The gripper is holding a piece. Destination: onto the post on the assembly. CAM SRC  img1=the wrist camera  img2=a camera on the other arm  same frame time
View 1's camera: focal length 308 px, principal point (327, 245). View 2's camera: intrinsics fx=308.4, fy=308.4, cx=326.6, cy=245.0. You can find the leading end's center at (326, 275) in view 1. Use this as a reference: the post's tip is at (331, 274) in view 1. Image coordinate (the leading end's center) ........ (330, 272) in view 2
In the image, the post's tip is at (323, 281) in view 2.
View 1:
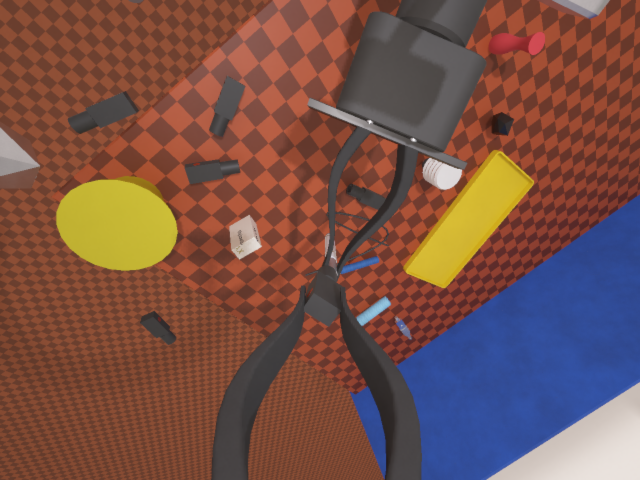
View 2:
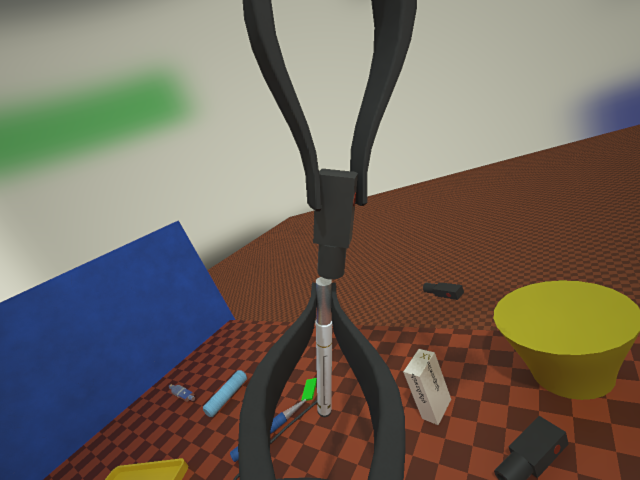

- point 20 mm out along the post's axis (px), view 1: (331, 283)
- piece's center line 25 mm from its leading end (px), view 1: (324, 287)
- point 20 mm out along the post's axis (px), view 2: (323, 253)
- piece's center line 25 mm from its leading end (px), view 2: (333, 235)
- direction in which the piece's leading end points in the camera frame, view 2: [-0.05, 0.89, 0.45]
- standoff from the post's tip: 7 mm
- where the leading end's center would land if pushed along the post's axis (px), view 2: (330, 281)
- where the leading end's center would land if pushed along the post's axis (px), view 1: (326, 272)
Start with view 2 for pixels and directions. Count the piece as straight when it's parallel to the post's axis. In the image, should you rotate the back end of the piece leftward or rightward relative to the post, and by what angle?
Leftward, 3.0°
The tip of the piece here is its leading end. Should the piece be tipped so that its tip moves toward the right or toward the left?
Its tip should move toward the right.
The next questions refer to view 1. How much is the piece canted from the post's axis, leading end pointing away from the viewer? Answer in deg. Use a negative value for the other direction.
0.3
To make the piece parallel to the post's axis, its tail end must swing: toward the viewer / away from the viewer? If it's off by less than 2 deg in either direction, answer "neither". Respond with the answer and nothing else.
neither
